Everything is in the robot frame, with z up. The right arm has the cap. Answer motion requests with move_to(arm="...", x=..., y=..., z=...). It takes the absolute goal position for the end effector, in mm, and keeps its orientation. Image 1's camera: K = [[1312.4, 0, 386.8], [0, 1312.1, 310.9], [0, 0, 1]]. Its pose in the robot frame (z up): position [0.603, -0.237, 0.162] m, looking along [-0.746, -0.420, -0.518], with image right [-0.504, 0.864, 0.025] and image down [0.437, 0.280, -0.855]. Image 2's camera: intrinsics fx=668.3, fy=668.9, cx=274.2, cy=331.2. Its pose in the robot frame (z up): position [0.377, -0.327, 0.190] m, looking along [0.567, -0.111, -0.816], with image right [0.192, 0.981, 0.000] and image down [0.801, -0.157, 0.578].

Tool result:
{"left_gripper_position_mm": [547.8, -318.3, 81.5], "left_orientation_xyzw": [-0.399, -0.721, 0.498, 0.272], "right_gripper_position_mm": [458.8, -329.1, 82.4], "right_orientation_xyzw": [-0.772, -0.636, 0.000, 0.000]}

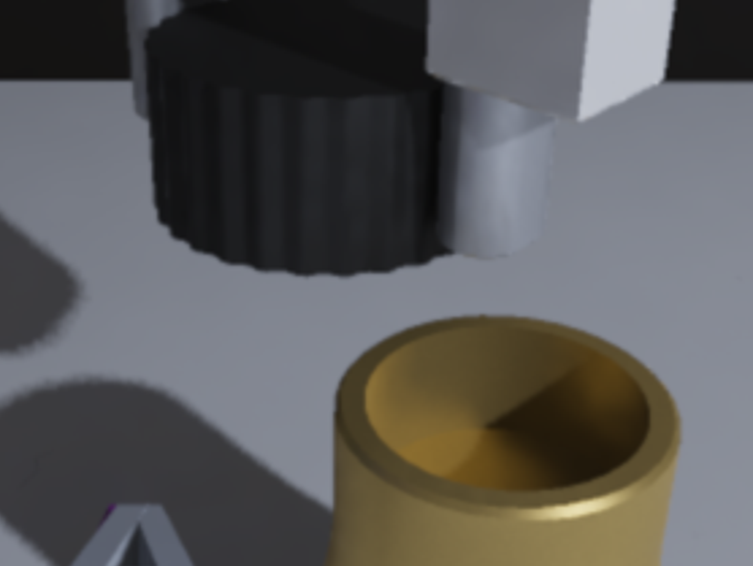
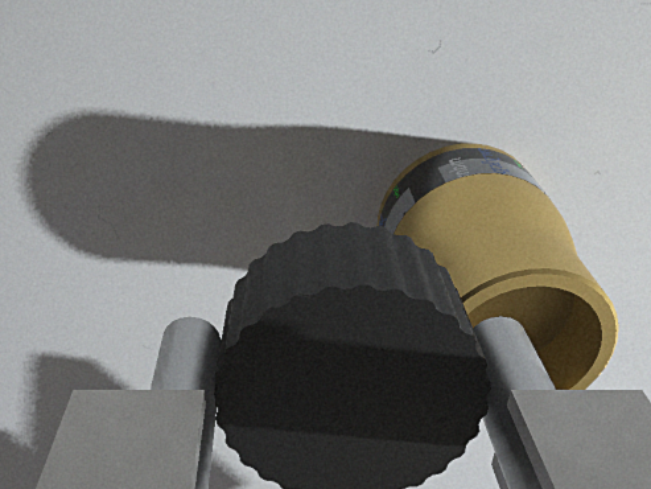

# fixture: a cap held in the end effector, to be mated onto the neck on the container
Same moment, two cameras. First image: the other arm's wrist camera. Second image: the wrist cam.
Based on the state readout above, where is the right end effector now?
[458.8, -329.1, 82.4]

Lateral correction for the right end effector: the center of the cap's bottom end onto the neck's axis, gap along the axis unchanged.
move_to(arm="right", x=478.7, y=-289.7, z=82.4)
